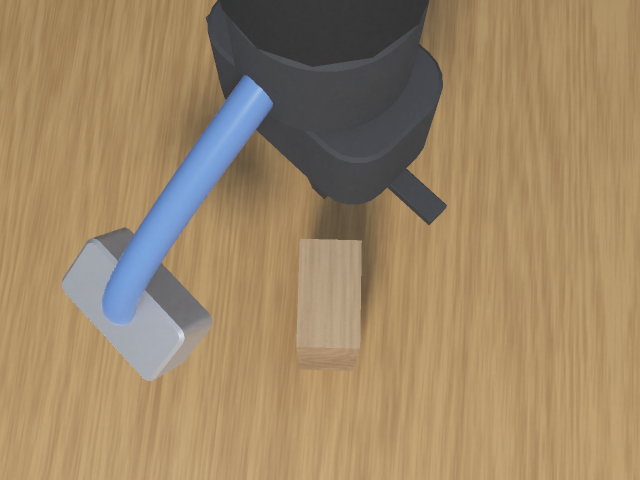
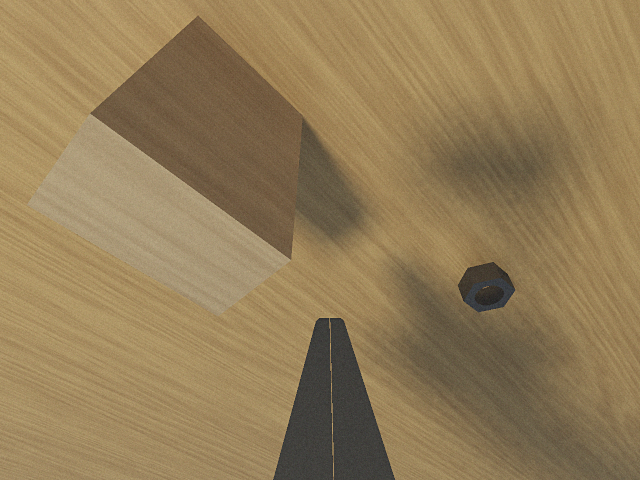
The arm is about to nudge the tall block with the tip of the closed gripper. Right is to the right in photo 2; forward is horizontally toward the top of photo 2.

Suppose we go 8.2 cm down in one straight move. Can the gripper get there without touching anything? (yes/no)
yes
